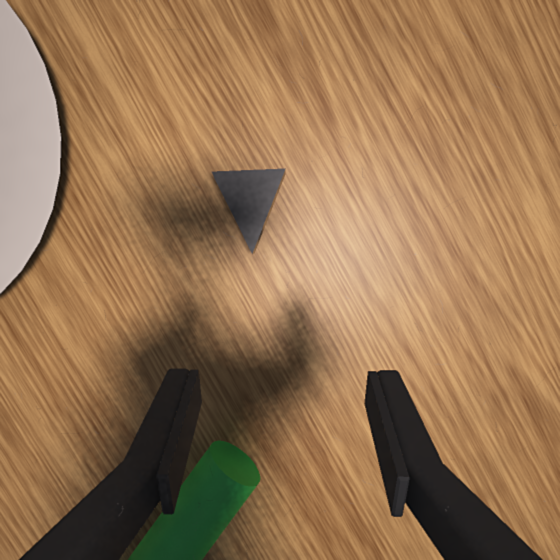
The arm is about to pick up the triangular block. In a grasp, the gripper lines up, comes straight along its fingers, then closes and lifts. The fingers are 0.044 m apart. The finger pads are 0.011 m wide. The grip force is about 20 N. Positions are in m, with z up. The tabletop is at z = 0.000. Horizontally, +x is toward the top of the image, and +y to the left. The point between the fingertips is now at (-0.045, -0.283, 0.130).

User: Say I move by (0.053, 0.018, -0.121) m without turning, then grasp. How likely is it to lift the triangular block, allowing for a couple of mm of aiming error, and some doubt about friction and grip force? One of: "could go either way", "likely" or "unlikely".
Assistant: likely

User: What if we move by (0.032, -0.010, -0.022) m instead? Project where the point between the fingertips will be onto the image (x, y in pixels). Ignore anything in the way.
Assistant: (314, 263)

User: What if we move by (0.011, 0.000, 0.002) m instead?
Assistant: (283, 349)

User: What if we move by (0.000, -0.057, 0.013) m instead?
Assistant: (525, 404)

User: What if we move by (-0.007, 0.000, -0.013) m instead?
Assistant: (283, 393)

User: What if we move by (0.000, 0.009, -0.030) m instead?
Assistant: (256, 355)

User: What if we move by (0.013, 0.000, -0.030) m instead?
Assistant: (283, 317)

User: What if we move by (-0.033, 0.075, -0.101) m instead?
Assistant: (135, 382)

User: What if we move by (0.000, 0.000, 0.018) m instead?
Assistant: (282, 413)
